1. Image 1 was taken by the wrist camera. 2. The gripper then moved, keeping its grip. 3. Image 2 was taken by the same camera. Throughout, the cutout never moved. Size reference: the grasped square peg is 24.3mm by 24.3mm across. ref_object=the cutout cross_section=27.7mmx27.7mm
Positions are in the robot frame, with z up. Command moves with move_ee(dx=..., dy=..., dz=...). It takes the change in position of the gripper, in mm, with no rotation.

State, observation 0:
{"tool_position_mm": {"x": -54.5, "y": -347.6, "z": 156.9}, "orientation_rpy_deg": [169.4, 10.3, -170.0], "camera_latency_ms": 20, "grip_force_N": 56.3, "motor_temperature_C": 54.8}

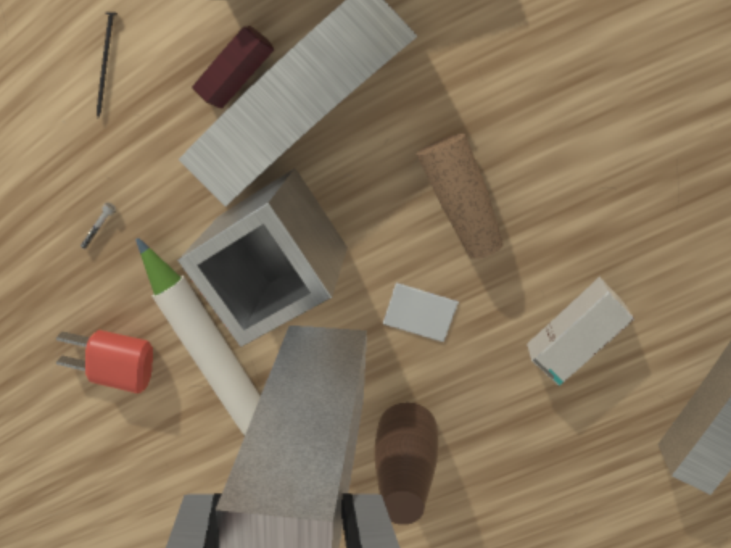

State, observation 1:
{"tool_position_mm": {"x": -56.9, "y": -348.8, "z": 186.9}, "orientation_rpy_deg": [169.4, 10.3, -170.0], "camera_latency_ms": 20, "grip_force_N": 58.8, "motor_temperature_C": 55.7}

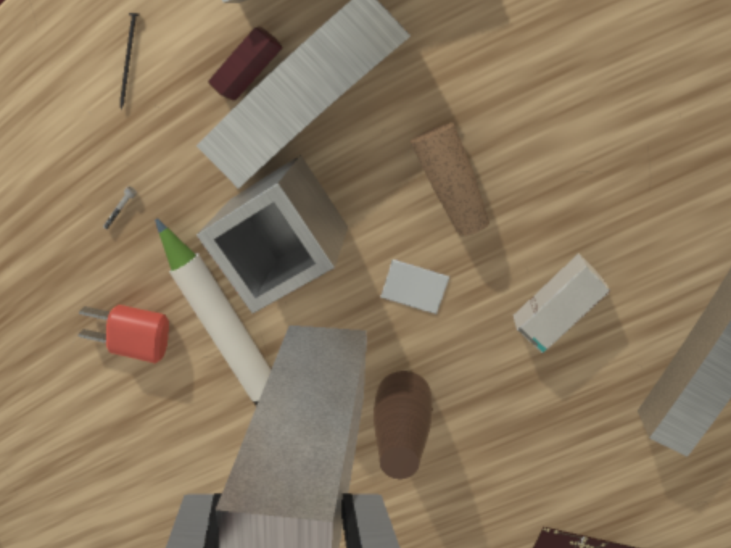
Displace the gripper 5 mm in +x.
move_ee(dx=5.0, dy=0.0, dz=0.0)
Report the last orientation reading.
[169.4, 10.3, -170.0]
